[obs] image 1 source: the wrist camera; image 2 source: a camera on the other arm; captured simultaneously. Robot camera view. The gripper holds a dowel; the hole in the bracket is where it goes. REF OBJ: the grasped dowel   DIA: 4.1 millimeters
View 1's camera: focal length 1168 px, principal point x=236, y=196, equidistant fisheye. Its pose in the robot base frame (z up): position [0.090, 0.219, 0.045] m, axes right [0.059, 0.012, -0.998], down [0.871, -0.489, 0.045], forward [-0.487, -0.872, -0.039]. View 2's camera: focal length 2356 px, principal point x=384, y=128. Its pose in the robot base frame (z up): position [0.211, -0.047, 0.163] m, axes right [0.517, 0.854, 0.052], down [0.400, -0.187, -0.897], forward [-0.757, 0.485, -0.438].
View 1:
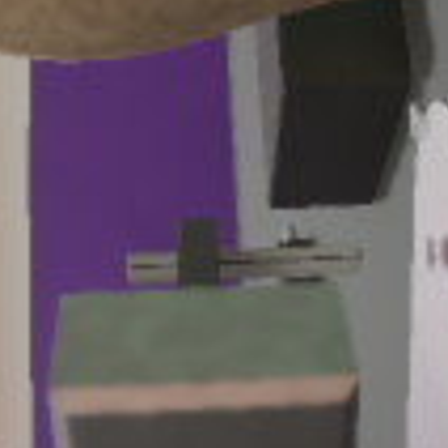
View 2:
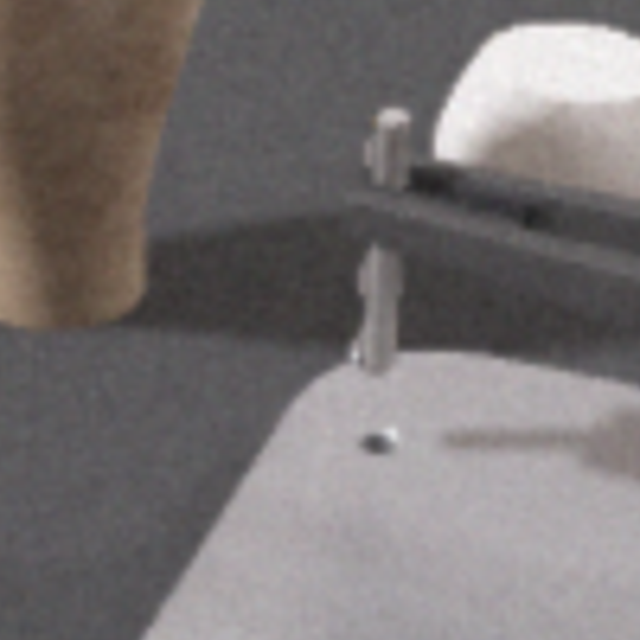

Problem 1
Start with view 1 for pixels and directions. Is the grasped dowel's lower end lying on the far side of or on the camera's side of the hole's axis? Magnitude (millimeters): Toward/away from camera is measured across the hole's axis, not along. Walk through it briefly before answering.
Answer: View 1: tip at x=364, y=258, hole at x=430, y=253
View 2: tip at x=375, y=374, hole at x=378, y=441
Let g be the gap along the axis, d the offset away from view 1's camera, and s the offset downward in view 1
s ≈ 0.2 mm
In view 1 it looks 9.1 mm out along the axis: 0.98 g + 0.2 d = 9.1
In view 2 it looks -0.8 mm across the axis (right is positive): -0.99 d + 0.12 s = -0.8
Solving: g = 9.1 mm, d = 0.8 mm
Answer: far side, 0.8 mm
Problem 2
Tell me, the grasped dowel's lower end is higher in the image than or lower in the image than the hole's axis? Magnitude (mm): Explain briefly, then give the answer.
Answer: Tip at x=364, y=258, hole at x=430, y=253
Gap along the axis ≈ 9.1 mm
Pushed straight in, it lands at x=429, y=255
Its miss has a component of 1.1 px down in the image
Scale that way ≈ 7.3 px/mm
Offset = 1.1 / 7.3 = 0.2 mm
Answer: lower, 0.2 mm
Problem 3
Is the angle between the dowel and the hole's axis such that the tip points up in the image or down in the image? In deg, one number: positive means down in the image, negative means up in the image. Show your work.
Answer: Tip at x=364, y=258
30 mm back along its center line: x=146, y=268
If it were straight, that would be at x=146, y=269
The difference has a component of 0.5 px up in the image
At about 7.39 px/mm, that's 0.5 / 7.39 = 0.1 mm
Its back end leans asin(0.1 / 30) = 0° that way
Answer: 0
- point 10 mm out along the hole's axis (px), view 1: x=358, y=257
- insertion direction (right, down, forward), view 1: [1.00, -0.05, 0.04]
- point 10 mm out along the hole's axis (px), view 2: x=383, y=367
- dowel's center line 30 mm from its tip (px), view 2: x=388, y=136
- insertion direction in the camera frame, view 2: [-0.05, 0.90, 0.44]
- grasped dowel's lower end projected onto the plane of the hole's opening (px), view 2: x=371, y=442
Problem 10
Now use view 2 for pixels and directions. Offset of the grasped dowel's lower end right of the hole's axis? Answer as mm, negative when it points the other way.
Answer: -0.8
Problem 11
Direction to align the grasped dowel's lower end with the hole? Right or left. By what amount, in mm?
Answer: right, 0.8 mm
